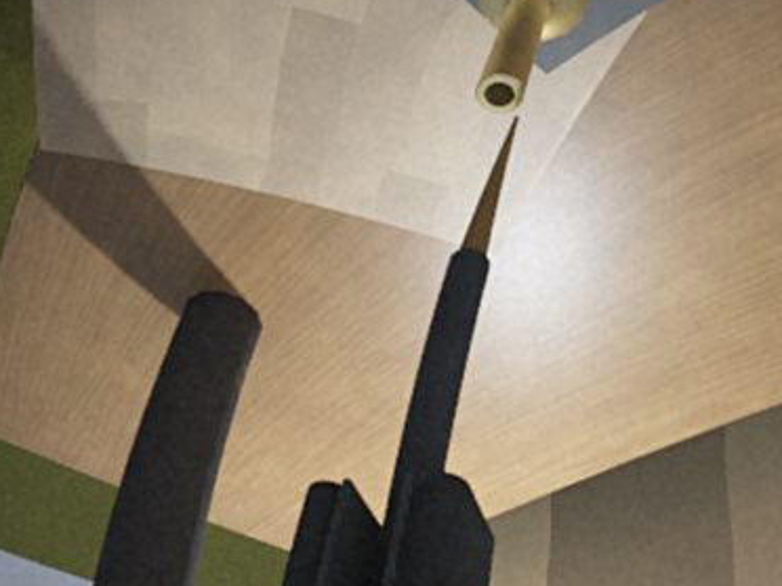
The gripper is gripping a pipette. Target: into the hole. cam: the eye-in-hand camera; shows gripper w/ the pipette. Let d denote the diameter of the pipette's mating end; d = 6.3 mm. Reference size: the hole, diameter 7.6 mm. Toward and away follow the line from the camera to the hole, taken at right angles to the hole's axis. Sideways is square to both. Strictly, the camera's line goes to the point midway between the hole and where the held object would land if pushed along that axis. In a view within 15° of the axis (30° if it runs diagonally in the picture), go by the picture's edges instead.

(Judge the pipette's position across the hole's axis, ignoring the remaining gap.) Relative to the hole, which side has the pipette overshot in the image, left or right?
Right
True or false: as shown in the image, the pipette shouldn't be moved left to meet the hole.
False
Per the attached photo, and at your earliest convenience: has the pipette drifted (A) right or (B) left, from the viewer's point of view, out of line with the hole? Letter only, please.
A
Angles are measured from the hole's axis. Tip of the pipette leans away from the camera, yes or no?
No
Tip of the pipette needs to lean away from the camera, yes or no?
Yes
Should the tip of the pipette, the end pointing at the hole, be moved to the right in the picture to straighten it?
No
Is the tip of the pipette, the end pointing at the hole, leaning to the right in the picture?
Yes
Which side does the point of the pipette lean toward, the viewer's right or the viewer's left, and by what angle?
The viewer's right, 3°
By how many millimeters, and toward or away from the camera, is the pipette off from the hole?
5.6 mm away from the camera.
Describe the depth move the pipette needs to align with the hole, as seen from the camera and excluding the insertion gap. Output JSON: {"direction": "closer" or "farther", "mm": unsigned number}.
{"direction": "closer", "mm": 5.6}
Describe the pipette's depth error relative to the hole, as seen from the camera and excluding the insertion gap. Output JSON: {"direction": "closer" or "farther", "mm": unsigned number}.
{"direction": "farther", "mm": 5.6}
